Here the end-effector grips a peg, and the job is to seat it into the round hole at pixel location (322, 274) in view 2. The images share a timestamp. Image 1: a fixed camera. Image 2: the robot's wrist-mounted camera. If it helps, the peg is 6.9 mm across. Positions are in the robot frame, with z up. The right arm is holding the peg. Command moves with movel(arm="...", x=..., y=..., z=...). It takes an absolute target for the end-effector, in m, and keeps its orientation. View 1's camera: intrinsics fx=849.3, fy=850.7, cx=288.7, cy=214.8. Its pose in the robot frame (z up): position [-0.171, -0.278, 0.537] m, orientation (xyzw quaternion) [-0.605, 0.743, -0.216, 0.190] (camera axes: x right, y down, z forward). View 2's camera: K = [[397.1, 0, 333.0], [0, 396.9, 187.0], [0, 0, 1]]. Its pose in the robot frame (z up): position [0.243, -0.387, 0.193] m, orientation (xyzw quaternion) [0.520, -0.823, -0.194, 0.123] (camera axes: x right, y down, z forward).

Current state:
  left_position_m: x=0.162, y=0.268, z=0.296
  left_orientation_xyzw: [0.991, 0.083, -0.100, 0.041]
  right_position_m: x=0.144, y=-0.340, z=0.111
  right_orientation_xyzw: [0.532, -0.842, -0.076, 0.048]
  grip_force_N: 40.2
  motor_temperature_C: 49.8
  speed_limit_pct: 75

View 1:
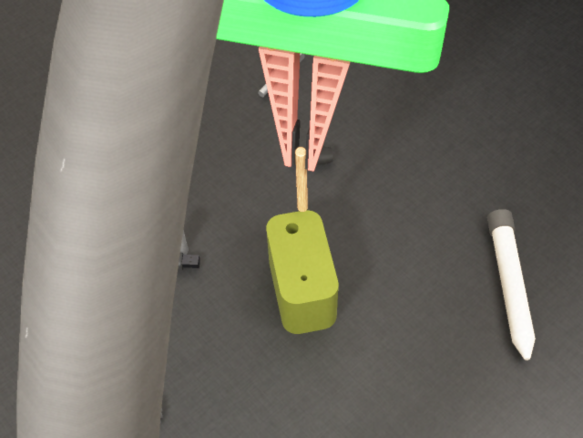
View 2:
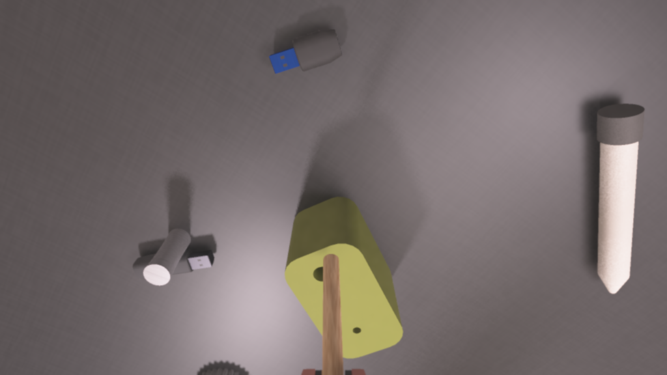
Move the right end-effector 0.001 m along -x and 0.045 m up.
movel(arm="right", x=0.143, y=-0.340, z=0.156)
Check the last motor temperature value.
49.8 C
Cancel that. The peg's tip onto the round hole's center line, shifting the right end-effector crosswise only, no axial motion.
movel(arm="right", x=0.133, y=-0.330, z=0.111)
